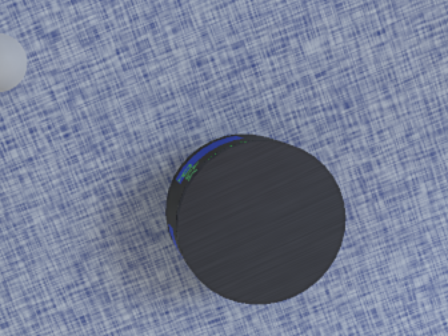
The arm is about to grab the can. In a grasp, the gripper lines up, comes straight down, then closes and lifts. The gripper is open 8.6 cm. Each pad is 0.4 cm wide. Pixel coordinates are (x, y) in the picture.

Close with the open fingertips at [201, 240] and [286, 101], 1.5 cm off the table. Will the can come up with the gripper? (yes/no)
no
